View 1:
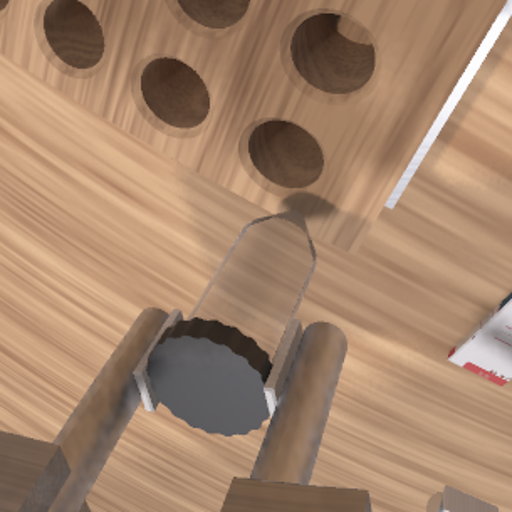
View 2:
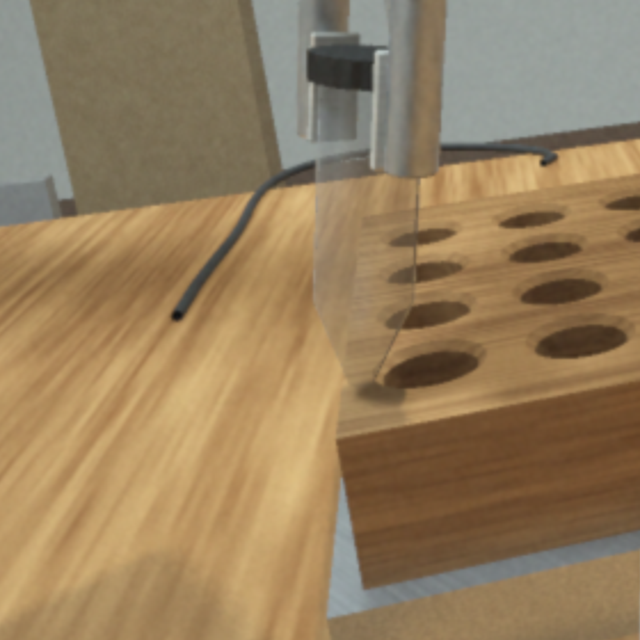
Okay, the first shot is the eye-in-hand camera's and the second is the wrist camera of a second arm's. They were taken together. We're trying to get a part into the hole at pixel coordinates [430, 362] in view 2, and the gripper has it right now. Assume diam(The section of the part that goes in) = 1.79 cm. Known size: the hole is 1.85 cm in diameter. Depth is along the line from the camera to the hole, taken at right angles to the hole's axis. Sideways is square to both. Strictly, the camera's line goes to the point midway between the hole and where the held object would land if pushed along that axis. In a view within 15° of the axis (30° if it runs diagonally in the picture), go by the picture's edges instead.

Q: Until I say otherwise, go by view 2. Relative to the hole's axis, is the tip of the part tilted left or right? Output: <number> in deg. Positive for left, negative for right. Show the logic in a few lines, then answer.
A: Tip at [360, 382]
50 mm back along its center line: [371, 115]
If it were straight, that would be at [314, 118]
The difference has a component of 56.2 px right
At about 5.91 px/mm, that's 56.2 / 5.91 = 9.5 mm
Its rear end leans asin(9.5 / 50) = 11° that way, so its tip points left
Answer: 11

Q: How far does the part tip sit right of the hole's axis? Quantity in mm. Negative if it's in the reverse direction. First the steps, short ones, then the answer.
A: Tip at [360, 382], hole at [430, 362]
Gap along the axis ≈ 2.1 mm
Pushed straight in, it lands at [362, 393]
Its miss has a component of 71.6 px left
Scale that way ≈ 5.47 px/mm
Offset = 71.6 / 5.47 = 13.1 mm
Answer: -13.1

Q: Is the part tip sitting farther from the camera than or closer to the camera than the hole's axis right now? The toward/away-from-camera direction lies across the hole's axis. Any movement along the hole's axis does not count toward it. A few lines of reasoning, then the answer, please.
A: View 2: tip at [360, 382], hole at [430, 362]
View 1: tip at [294, 218], hole at [282, 159]
Let g be the gap along the axis, d the offset away from view 2's camera, and s the offset to the right in view 2
s ≈ -13.1 mm
In view 2 it looks -1.1 mm out along the axis: 0.92 g + 0.38 d + 0.01 s = -1.1
In view 1 it looks 9.5 mm across the axis (right is positive): -0.99 d - 0.16 s = 9.5
Solving: g = 2.0 mm, d = -7.5 mm
Answer: closer

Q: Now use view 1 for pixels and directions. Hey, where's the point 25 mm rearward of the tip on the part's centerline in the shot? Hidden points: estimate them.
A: [265, 275]

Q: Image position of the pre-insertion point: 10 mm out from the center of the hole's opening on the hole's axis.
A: [267, 184]

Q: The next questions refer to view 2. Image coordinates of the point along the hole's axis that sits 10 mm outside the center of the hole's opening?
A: [422, 314]

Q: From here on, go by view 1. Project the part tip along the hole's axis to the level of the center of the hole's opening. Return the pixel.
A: [297, 212]

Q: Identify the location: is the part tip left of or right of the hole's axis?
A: right

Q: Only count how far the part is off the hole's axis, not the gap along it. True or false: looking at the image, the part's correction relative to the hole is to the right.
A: False
